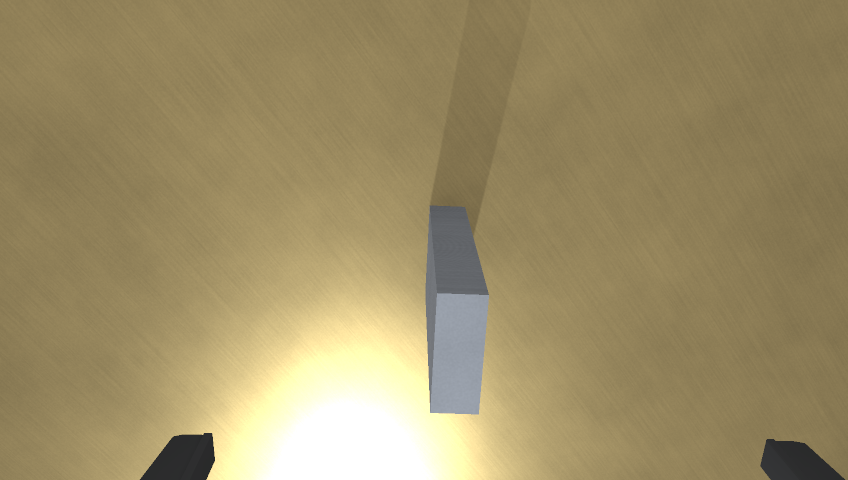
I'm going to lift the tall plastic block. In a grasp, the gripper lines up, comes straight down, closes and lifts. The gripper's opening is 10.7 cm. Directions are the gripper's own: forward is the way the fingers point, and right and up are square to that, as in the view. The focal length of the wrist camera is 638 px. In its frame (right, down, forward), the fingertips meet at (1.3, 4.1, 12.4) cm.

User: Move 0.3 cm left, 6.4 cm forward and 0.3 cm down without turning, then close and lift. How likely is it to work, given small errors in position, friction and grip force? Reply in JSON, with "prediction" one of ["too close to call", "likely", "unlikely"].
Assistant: {"prediction": "too close to call"}
